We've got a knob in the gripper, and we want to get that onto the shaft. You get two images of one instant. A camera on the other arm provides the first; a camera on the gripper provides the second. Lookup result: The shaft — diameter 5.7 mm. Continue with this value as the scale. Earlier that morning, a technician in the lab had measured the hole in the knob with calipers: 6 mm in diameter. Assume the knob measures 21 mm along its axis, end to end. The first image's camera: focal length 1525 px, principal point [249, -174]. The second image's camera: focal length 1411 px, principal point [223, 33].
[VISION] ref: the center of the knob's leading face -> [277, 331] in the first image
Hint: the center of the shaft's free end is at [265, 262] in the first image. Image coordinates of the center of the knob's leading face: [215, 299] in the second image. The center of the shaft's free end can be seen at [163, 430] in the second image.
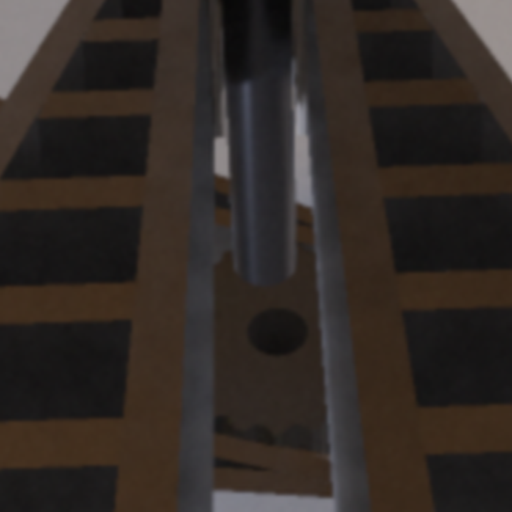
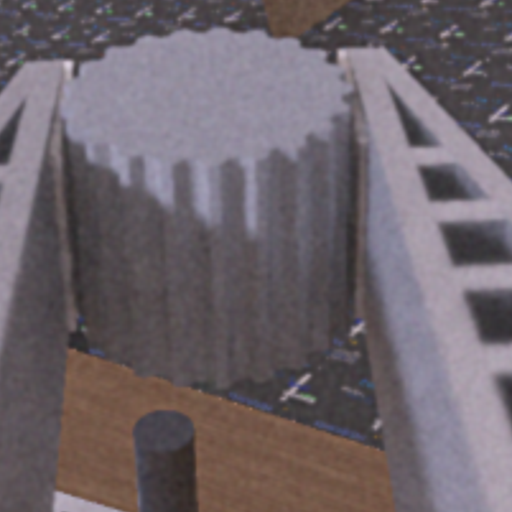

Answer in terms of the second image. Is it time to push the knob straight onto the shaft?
Not yet. Move the knob 5.2 mm left. Then slide it straight on.
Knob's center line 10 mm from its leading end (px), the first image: [279, 401]
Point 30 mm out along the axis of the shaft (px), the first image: [272, 481]
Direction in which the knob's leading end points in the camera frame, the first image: [-0.03, -0.87, -0.49]
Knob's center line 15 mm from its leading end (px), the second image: [209, 151]
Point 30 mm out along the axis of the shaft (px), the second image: [145, 148]
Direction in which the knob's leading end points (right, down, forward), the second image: [0.03, 0.90, 0.43]
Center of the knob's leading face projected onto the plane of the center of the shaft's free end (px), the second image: [220, 429]
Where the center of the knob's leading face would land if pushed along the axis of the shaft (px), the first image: [274, 220]
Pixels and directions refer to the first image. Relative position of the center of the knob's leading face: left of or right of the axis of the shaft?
Right
